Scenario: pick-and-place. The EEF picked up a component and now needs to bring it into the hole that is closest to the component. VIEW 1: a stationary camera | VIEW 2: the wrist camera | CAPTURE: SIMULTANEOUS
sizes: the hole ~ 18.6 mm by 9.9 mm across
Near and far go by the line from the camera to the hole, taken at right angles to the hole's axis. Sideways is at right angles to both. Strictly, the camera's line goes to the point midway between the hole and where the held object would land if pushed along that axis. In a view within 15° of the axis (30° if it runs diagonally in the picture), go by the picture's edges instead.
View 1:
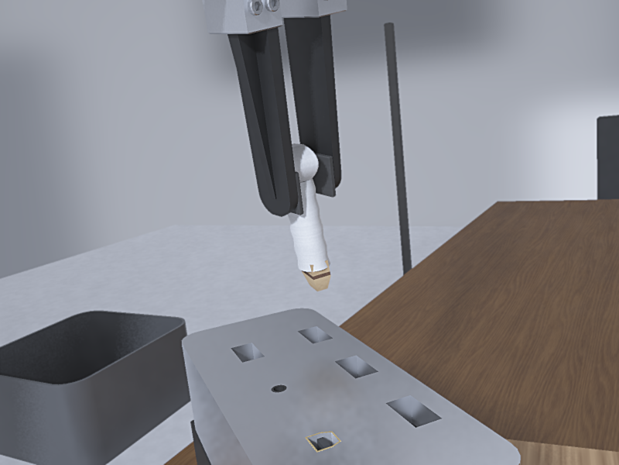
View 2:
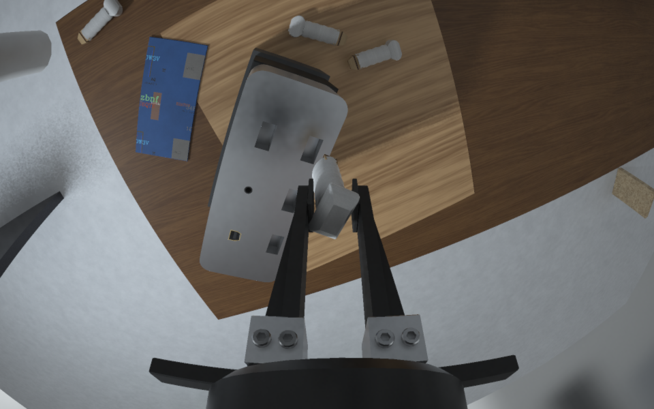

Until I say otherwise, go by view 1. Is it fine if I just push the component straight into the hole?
No. Tilt the component's tail end 5.1° right and 2.9° away from the camera, pivoting on its leading end. Roll it 4.1° counterclockwise, as seen from its tail end. Move the component 4.1 mm left and 1.9 mm towards the camera. Then push it straight in.
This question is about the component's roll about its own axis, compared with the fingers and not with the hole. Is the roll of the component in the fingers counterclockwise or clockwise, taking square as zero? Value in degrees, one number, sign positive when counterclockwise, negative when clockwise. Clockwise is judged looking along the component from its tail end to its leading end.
-26.1
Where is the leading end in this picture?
[318, 287]
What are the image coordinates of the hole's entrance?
[314, 334]
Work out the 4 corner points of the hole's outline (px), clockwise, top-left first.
[297, 331], [316, 326], [333, 338], [312, 343]
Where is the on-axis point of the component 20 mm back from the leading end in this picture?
[310, 245]
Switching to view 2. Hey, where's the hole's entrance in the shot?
[311, 150]
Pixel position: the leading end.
[323, 164]
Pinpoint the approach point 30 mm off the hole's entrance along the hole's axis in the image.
[318, 168]
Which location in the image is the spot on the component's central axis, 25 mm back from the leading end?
[327, 181]
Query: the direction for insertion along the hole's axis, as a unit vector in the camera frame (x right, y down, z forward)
[-0.18, -0.50, 0.84]
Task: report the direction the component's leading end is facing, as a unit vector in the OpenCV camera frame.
[-0.09, -0.49, 0.87]
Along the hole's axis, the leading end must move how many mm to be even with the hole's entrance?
21.7 mm
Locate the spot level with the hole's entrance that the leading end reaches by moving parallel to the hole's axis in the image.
[318, 151]
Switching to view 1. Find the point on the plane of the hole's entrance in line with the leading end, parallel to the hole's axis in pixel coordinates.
[323, 332]
